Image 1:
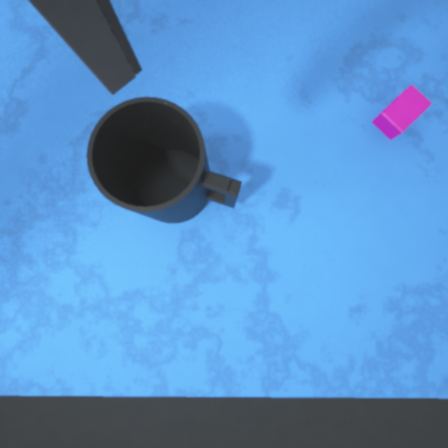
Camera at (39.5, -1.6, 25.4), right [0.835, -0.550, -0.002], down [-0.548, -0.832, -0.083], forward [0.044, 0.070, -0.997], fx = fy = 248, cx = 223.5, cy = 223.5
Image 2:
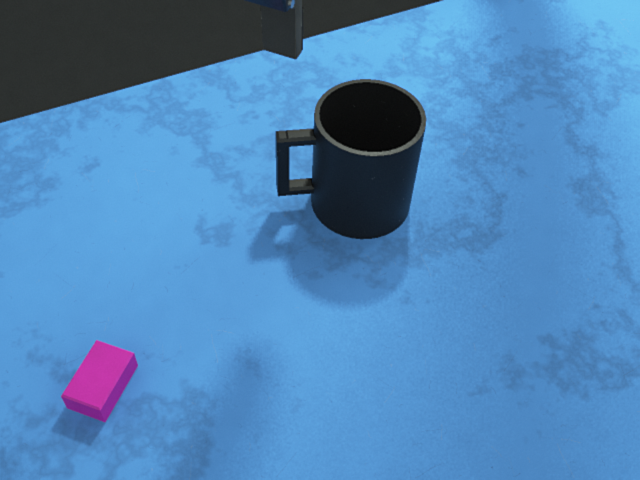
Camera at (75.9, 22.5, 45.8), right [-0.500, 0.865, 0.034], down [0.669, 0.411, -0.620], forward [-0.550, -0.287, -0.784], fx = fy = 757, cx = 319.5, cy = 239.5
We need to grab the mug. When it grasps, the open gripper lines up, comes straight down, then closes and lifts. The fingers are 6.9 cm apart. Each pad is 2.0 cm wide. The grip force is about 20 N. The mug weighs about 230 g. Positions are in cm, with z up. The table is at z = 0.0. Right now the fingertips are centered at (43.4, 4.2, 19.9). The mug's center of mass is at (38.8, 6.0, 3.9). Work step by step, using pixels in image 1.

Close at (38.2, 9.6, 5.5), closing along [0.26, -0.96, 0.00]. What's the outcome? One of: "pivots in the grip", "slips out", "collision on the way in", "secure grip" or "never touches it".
Open fingertips: (106, 114) and (167, 167)
Their height above the table: 5.5 cm
Way in: clear.
The fingers overlap it by 3.6 cm from their tips.
Width at the pads: 0.7 cm
Once gripped, the pads press on it about 10° from head-on.
Weight: about 230 g
Center of mass: (171, 177), 4.3 cm horizontally from the middle of where it's gripped
The pads can hold that.
Answer: secure grip
